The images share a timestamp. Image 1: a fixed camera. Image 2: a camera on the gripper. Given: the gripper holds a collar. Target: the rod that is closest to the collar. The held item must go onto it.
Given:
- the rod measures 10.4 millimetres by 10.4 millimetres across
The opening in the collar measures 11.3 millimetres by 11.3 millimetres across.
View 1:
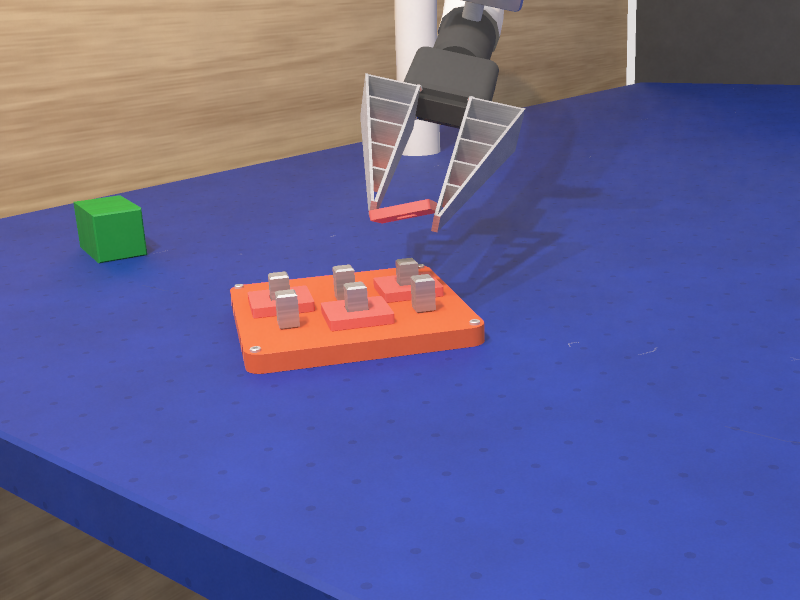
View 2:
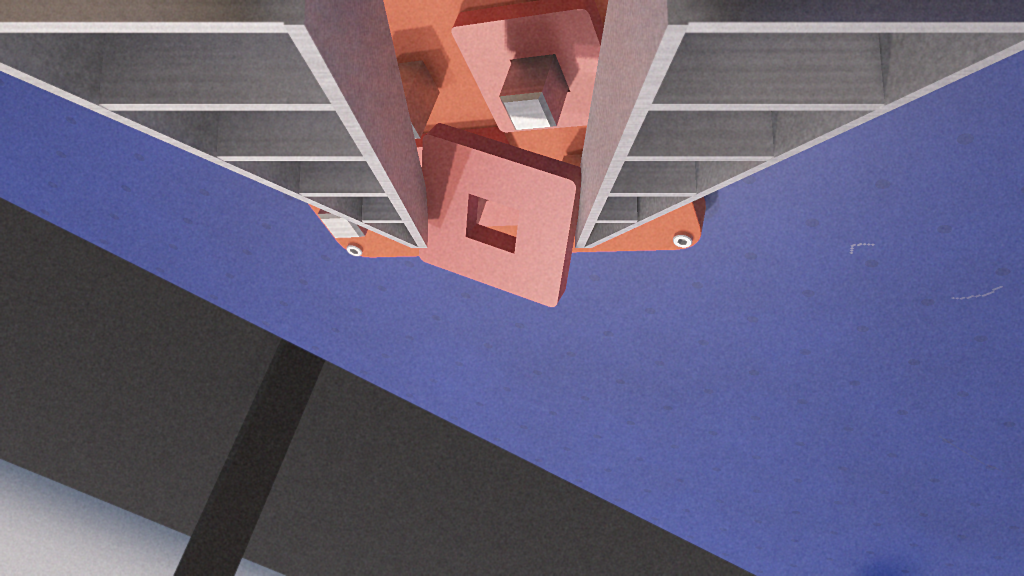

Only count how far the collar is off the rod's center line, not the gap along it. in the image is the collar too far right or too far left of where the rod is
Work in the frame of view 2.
too far right
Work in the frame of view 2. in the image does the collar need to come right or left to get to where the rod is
left
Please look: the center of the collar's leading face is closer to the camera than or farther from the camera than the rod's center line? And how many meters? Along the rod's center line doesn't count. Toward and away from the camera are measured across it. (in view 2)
farther, 0.003 m
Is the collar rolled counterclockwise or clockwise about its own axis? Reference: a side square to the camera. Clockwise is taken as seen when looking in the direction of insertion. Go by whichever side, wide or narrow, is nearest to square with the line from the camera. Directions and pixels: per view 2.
counterclockwise
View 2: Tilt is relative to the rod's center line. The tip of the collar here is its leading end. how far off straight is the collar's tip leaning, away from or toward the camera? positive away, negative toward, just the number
+13°
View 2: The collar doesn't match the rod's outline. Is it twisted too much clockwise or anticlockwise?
clockwise
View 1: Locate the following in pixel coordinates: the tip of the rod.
(406, 260)
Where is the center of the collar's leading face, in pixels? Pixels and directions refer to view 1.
(405, 216)
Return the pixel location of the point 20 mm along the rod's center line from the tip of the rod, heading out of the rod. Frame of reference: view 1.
(404, 224)
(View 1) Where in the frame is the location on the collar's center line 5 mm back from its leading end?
(403, 207)
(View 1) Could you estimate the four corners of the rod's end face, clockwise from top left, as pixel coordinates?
(397, 259), (412, 257), (415, 261), (400, 262)
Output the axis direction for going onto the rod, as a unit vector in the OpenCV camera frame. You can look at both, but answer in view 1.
[0.05, 0.95, 0.30]
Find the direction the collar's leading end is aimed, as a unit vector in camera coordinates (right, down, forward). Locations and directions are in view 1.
[0.18, 0.98, 0.01]
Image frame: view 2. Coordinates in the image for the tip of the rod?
(527, 114)
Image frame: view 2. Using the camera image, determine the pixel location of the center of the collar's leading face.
(502, 210)
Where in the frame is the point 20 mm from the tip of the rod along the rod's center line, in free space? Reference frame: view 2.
(504, 181)
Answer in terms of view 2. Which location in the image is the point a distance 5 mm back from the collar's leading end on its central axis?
(492, 222)
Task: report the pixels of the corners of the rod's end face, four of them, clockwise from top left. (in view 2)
(503, 102), (538, 99), (550, 126), (516, 129)
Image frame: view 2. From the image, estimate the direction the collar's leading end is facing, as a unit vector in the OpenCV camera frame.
[0.40, -0.58, 0.71]
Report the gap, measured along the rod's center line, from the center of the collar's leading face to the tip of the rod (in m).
0.025 m
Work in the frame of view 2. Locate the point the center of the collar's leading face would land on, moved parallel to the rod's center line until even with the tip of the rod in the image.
(530, 125)
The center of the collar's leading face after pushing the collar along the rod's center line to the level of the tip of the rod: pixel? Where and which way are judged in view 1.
(407, 261)
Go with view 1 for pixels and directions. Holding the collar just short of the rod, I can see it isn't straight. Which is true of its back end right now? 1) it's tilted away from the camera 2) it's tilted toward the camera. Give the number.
1
